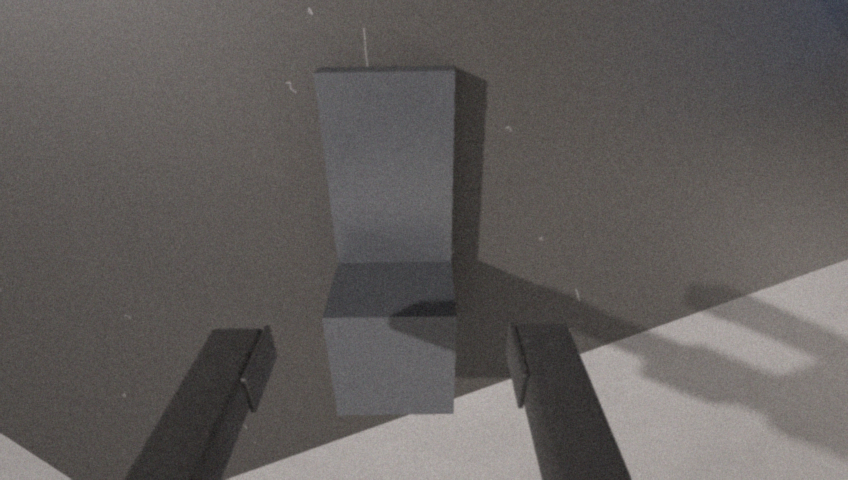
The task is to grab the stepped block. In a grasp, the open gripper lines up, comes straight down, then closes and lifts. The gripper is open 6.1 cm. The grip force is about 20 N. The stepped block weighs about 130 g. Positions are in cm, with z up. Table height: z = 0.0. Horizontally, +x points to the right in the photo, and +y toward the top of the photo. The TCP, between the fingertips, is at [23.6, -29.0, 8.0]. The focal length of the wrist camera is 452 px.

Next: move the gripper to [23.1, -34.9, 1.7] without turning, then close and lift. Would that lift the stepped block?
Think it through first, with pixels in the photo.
Open fingertips: [324, 342] and [460, 340]
Their height above the table: 1.7 cm
Way in: clear.
The fingers overlap it by 2.9 cm from their tips.
Width at the pads: 4.7 cm
Once gripped, the pads press on it head-on.
Weight: about 130 g
Center of mass: [394, 291], 2.9 cm horizontally from the middle of where it's gripped
The pads can hold that.
Answer: Yes.

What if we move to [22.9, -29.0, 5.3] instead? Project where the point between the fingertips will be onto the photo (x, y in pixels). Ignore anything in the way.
[370, 280]

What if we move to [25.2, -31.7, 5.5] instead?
[444, 346]

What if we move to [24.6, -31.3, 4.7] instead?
[425, 321]

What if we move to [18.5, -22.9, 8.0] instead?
[112, 98]
